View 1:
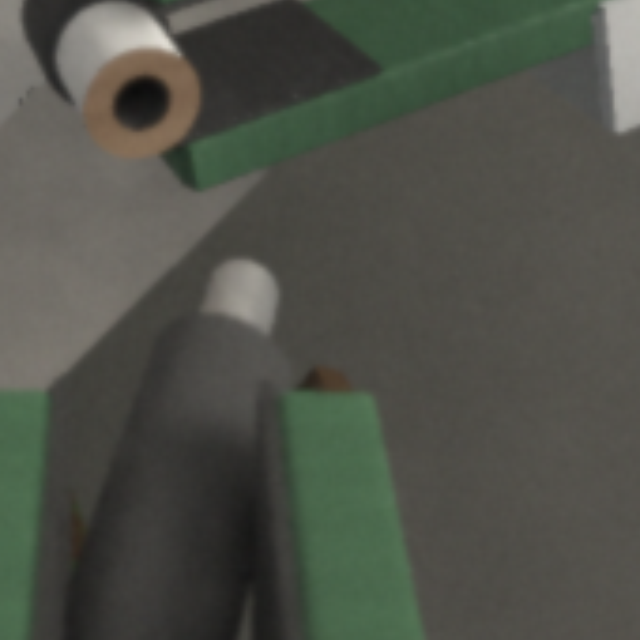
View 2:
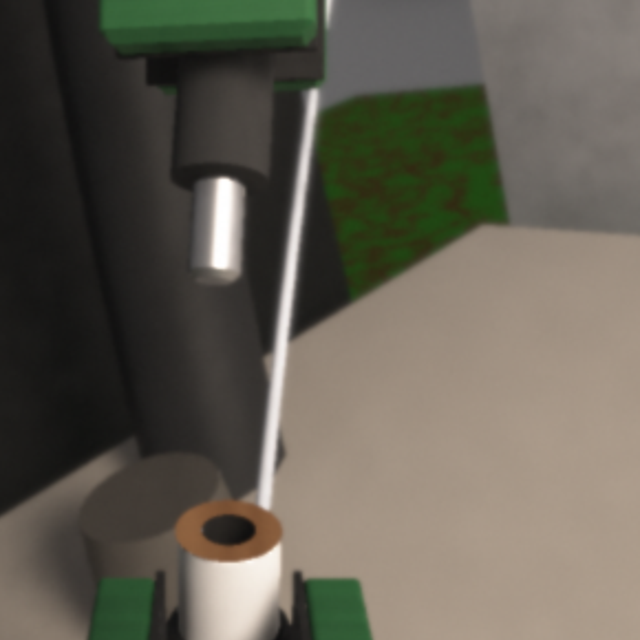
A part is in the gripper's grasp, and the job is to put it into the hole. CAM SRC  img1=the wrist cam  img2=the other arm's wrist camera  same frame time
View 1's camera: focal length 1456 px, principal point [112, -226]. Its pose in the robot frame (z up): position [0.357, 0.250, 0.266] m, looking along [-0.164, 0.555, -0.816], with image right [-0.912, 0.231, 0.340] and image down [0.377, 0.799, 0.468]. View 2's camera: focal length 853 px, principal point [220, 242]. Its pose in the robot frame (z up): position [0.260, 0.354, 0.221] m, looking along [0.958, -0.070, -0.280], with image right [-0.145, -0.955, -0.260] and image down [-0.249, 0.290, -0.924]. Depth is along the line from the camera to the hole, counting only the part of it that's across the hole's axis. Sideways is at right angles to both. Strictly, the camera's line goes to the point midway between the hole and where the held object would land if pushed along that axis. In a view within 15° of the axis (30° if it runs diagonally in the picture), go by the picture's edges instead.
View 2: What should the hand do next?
Tilt the part's tail end 3 deg left and 30 deg towards the camera, pivoting on its leading end. Shift the part 1.7 mm right. Then push it straight in.
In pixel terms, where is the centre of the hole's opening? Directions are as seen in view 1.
[141, 102]
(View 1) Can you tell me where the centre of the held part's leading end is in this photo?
[245, 284]
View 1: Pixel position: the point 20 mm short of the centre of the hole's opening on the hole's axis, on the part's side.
[208, 208]
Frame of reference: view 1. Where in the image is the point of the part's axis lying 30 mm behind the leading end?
[162, 578]
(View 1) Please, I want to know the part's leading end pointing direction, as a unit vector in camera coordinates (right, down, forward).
[0.26, -0.28, 0.93]
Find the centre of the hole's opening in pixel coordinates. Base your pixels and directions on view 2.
[228, 529]
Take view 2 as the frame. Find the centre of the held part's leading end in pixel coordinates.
[213, 280]
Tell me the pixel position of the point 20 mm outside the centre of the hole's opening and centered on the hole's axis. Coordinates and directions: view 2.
[229, 362]
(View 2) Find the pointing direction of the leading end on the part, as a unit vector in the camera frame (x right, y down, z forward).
[-0.06, 0.96, -0.27]
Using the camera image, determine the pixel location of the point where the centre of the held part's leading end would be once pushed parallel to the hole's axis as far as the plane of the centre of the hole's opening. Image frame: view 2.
[213, 528]
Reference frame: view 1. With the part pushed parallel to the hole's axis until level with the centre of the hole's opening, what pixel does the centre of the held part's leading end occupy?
[142, 118]
